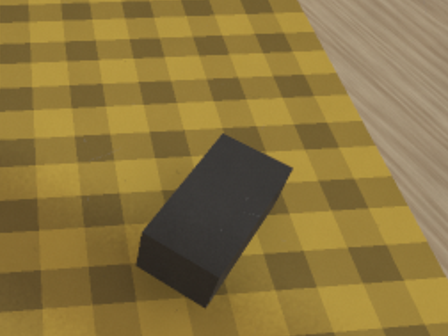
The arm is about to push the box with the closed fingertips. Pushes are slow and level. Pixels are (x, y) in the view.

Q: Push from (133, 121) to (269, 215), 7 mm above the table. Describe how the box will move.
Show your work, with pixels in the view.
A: In the view, it goes mostly right.
The center of mass is at (214, 217). Projected to the push's height, it's at (211, 224).
The push's line passes above the center of mass.
Pushing right, above the center of mass, turns it clockwise.
Answer: It slides, and turns clockwise by about 55° (seen from above).
